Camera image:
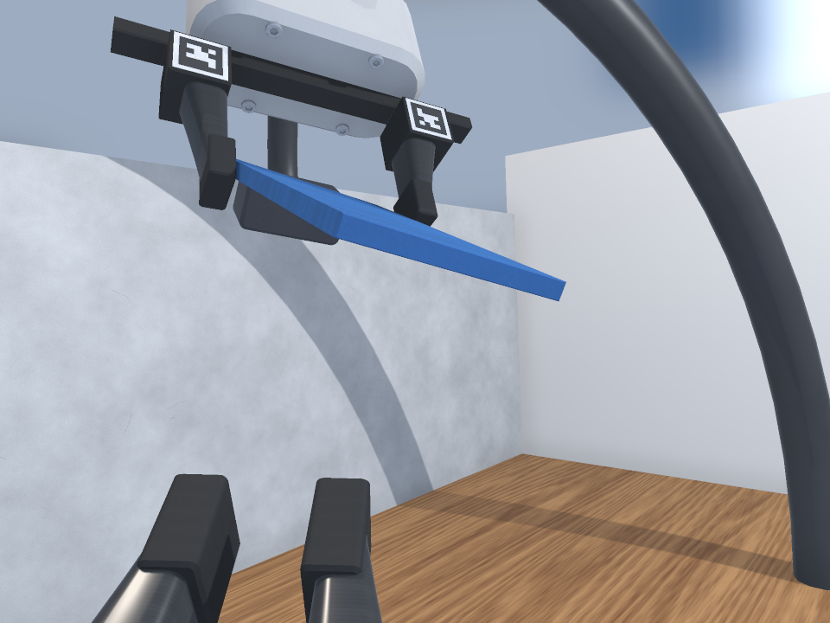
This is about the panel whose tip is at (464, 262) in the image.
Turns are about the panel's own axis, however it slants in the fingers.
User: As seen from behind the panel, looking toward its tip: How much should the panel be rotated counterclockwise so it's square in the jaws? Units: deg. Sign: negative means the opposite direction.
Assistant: -7
